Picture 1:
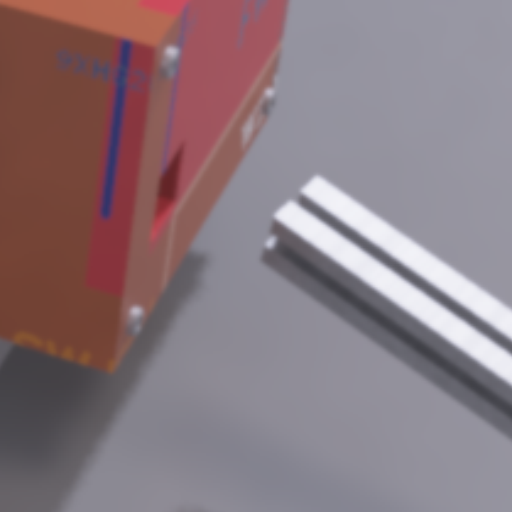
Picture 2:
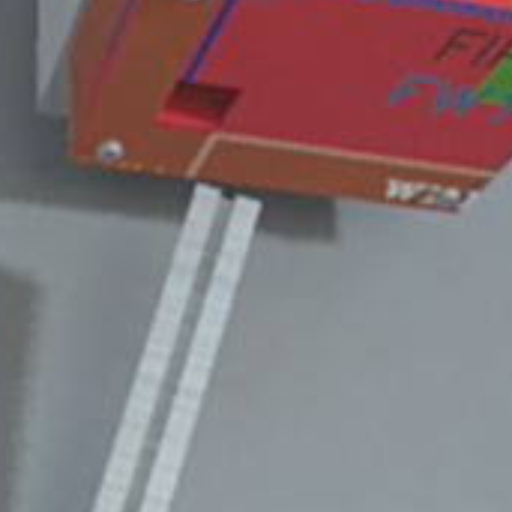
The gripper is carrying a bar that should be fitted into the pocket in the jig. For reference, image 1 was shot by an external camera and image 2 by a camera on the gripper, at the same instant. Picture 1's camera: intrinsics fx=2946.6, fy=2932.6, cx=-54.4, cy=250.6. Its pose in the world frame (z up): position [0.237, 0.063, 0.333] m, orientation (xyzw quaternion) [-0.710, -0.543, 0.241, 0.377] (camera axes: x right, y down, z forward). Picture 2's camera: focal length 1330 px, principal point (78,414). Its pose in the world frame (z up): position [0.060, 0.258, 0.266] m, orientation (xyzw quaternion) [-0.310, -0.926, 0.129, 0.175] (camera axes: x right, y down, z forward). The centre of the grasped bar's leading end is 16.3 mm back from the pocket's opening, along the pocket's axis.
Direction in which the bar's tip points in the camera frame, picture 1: [-0.76, -0.57, 0.33]
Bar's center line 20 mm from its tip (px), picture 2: (188,323)

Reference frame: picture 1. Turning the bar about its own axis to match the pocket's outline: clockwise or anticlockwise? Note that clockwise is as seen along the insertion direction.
Clockwise
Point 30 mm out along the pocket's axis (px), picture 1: (377,251)
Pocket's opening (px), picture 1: (168,190)
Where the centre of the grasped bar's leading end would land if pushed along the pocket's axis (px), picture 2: (221,115)
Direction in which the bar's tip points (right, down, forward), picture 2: [0.30, -0.93, 0.21]
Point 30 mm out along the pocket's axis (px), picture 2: (205,275)
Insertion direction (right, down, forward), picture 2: [0.00, -0.93, 0.36]

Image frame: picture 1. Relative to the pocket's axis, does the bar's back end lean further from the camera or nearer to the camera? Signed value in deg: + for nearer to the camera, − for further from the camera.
5

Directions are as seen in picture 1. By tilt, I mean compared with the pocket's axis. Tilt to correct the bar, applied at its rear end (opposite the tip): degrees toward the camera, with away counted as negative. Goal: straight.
-5°
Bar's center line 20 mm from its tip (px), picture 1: (405,301)

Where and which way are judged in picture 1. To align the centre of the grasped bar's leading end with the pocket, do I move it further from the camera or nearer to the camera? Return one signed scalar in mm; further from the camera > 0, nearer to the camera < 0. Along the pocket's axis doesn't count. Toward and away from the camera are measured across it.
-4.8
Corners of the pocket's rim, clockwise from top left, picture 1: (184,140), (176,201), (151,240), (159,179)

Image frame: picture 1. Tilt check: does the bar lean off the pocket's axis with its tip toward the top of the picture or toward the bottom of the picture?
Up

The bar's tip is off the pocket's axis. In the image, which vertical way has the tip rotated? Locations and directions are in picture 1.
Up
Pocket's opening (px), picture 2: (199,104)
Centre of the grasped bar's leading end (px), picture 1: (288,218)
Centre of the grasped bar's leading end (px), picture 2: (225,205)
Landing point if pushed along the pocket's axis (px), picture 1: (176,186)
